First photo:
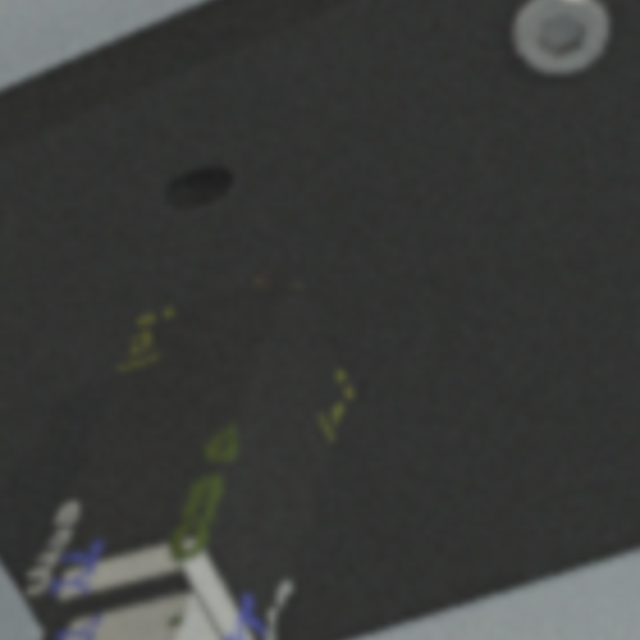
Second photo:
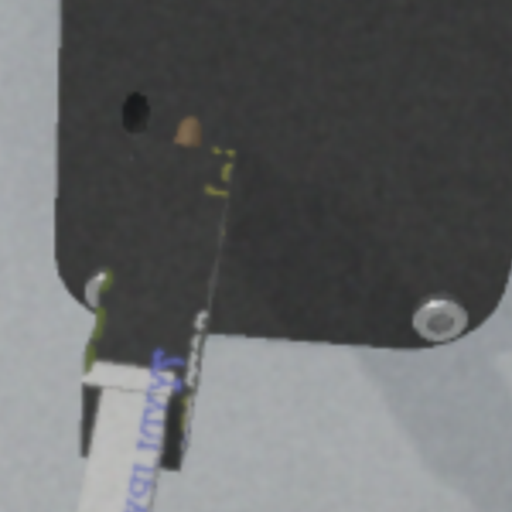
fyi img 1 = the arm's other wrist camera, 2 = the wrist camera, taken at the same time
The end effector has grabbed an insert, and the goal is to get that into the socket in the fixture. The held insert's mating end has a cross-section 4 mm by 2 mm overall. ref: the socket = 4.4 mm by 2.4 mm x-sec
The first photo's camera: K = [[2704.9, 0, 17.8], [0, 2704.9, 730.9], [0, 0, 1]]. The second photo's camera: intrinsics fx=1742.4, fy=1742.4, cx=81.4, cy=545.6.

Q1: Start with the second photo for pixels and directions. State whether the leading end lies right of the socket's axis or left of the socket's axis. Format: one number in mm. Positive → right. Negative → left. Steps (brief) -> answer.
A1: Leading end at (189, 134), socket at (135, 115)
Gap along the axis ≈ 5.6 mm
Pushed straight in, it lands at (193, 94)
Its miss has a component of 54.7 px right
Scale that way ≈ 11.93 px/mm
Offset = 54.7 / 11.93 = 4.6 mm
=> 4.6
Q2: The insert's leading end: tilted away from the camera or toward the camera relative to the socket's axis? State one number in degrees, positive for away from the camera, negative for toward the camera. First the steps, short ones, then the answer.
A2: Leading end at (189, 134)
30 mm back along its center line: (134, 419)
If it were straight, that would be at (168, 391)
The difference has a component of 34.1 px away from the camera
At about 10.13 px/mm, that's 34.1 / 10.13 = 3.4 mm
Its tail end leans asin(3.4 / 30) = 7° that way, so its leading end points toward the camera
=> -7
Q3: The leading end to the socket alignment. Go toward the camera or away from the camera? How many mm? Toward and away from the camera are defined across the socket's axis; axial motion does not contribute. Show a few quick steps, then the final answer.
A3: The second photo: leading end at (189, 134), socket at (135, 115)
The first photo: leading end at (267, 294), socket at (198, 190)
Let g be the gap along the axis, d the offset away from the second photo's camera, and s the offset to the right in the second photo
s ≈ 4.6 mm
In the second photo it looks 1.0 mm out along the axis: 0.58 g + 0.82 d - 0.02 s = 1.0
In the first photo it looks 4.7 mm across the axis (right is positive): -0.84 d + 0.55 s = 4.7
Solving: g = 5.5 mm, d = -2.6 mm
=> away, 2.6 mm
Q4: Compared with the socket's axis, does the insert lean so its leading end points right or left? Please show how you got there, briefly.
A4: Leading end at (189, 134)
30 mm back along its center line: (134, 419)
If it were straight, that would be at (168, 391)
The difference has a component of 31.4 px left
At about 14.15 px/mm, that's 31.4 / 14.15 = 2.2 mm
Its tail end leans asin(2.2 / 30) = 4° that way, so its leading end points right
=> right
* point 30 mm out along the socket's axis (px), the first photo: (145, 524)
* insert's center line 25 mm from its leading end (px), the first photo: (166, 571)
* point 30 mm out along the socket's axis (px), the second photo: (107, 357)
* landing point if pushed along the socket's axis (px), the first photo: (274, 238)
